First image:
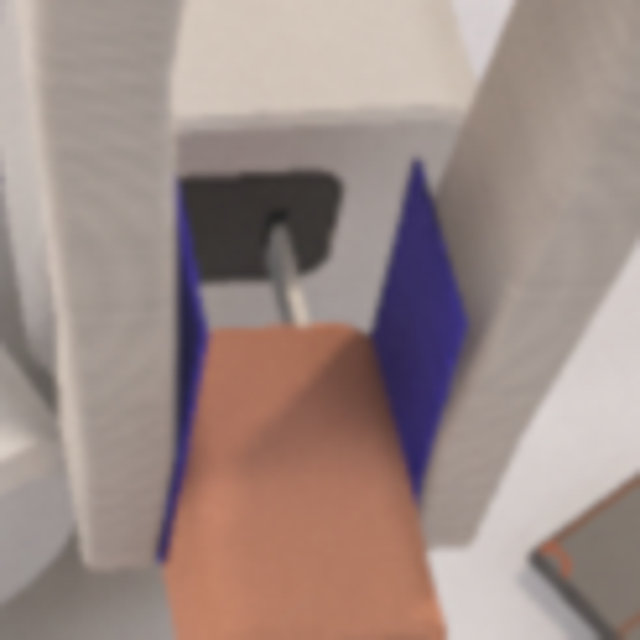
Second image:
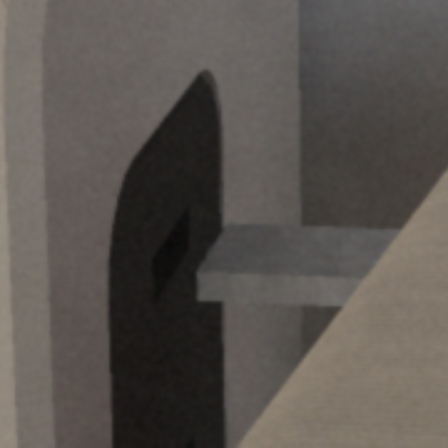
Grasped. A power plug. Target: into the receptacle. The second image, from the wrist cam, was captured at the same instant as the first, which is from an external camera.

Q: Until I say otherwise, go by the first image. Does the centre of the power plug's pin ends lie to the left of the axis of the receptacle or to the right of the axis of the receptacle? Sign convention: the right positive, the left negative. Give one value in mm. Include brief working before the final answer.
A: Tip at (221,243), receptacle at (221,230)
Gap along the axis ≈ 1.7 mm
Pushed straight in, it lands at (218,231)
Its miss has a component of 2.8 px to the left
Scale that way ≈ 8.62 px/mm
Offset = 2.8 / 8.62 = 0.3 mm
So: -0.3
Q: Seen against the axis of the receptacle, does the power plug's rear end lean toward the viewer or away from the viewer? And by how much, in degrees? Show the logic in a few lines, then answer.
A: If it were straight, the power plug would be seen about 56° from end-on
It's seen about 56° from end-on
Its rear end leans 56 - 56 = 0°
So: 0 deg
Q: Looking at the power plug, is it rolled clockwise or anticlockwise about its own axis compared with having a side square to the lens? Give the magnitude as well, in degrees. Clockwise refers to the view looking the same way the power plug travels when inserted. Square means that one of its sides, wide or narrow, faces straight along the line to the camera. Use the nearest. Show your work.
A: Across its tip, its midline runs from (161,246) to (281,240)
Square to the camera, that would run from (161,254) to (281,231)
So it's rolled about 14° clockwise
So: Clockwise, 14 deg
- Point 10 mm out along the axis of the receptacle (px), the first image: (237,304)
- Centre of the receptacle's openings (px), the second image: (174,371)
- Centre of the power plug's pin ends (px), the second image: (208,378)
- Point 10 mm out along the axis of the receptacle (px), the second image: (372,379)
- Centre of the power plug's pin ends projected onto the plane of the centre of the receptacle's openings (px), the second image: (174,377)
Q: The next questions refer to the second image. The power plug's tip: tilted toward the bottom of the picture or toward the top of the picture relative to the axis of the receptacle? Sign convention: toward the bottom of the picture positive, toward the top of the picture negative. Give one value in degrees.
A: 0
